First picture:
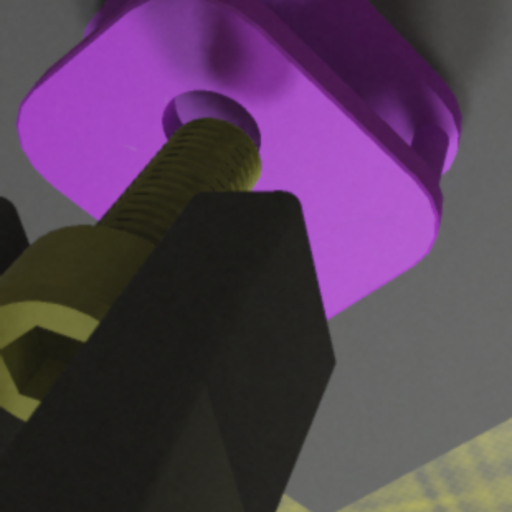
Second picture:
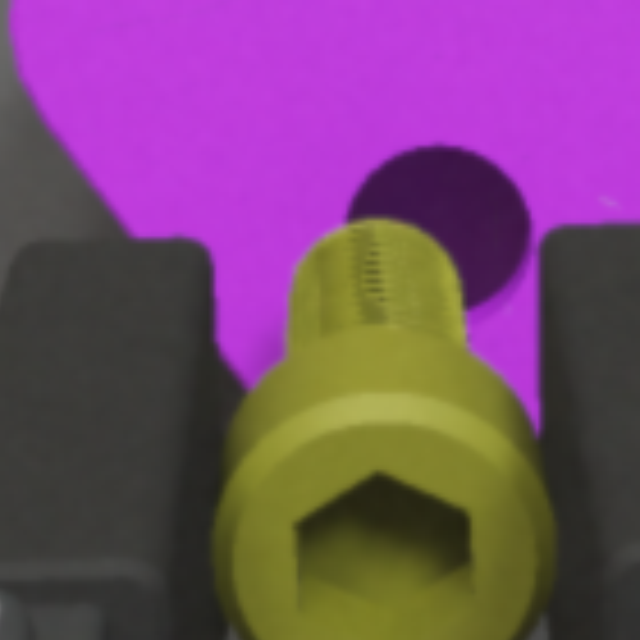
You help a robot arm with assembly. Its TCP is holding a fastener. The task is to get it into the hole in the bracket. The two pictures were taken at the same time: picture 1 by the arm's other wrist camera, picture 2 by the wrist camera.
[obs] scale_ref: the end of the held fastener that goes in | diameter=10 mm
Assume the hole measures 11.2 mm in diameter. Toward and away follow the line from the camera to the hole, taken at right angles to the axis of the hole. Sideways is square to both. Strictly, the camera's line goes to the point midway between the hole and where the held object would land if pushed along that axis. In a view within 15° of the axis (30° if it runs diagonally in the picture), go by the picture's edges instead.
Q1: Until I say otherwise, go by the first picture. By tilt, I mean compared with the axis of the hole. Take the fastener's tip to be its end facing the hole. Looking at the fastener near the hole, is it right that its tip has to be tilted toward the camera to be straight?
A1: Yes
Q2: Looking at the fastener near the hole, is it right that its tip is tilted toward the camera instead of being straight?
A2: No
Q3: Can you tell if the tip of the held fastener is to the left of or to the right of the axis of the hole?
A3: Right
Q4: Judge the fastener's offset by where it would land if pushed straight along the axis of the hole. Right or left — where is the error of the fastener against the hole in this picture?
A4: Right
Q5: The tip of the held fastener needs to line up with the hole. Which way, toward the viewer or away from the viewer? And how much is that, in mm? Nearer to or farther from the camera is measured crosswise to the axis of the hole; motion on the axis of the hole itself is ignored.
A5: 4 mm away
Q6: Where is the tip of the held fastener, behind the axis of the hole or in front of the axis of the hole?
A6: In front
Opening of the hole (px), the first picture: (211, 131)
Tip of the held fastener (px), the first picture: (217, 156)
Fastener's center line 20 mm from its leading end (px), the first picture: (144, 253)
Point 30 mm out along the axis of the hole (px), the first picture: (115, 300)
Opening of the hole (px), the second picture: (438, 239)
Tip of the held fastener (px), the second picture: (376, 300)
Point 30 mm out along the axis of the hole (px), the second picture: (445, 351)
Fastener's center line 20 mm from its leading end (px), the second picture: (380, 424)
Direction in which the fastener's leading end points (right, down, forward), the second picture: [-0.01, -0.34, 0.94]
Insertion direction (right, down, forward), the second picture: [0.01, -0.24, 0.97]
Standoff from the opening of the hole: 8 mm
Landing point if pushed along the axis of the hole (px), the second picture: (377, 272)
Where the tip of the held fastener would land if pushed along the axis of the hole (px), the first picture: (238, 117)
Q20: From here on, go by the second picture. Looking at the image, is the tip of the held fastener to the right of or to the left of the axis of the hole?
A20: Left
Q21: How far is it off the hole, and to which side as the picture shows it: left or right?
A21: 4 mm to the left
